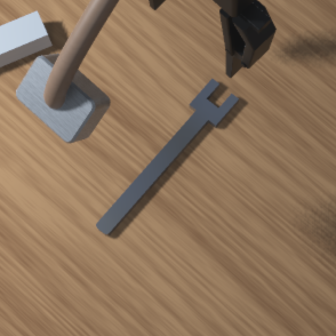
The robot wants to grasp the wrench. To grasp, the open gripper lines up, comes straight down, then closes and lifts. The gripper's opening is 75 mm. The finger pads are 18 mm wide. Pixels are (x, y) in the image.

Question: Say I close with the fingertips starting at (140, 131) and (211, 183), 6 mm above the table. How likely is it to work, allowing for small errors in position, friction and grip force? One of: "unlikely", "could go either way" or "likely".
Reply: could go either way
